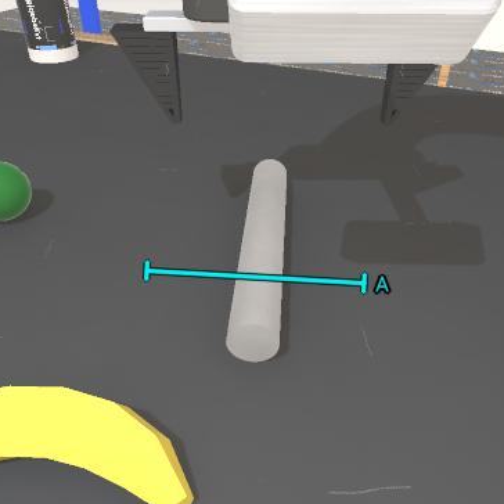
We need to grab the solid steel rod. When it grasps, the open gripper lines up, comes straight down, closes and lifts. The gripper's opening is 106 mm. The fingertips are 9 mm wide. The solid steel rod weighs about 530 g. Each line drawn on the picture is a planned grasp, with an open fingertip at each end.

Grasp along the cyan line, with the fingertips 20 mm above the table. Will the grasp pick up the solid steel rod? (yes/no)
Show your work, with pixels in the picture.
Open fingertips: [146, 270] and [364, 283]
Way in: clear.
The fingers overlap it by 3 mm from their tips.
They meet a corner or a slope.
That's too steep for friction to hold.
Answer: no
